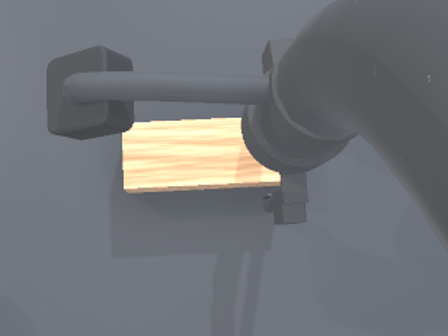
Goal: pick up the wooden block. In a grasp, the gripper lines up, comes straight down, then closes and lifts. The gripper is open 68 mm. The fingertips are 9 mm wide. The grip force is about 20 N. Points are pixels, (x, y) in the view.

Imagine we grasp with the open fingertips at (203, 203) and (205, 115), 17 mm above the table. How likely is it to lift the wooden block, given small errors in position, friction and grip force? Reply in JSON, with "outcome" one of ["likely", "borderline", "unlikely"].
{"outcome": "likely"}
